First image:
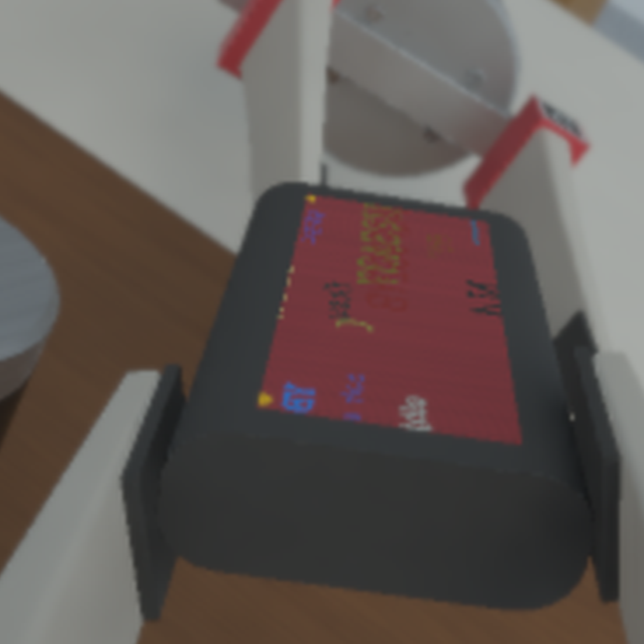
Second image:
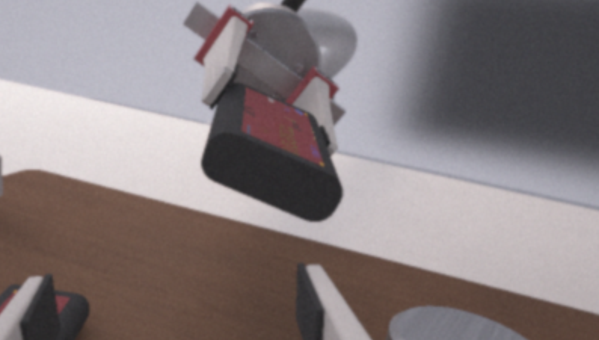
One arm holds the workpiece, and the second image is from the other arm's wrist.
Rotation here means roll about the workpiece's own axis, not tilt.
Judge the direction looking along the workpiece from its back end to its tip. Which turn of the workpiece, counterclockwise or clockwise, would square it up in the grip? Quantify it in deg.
12.0° counterclockwise
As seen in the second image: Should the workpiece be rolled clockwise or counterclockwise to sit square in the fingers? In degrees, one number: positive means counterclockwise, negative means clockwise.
-12.0
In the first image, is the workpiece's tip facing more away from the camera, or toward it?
away
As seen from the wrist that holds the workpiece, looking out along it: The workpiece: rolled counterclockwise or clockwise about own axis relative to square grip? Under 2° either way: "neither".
clockwise
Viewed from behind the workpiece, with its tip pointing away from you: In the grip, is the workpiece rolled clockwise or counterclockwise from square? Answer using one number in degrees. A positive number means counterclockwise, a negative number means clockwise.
-12.0
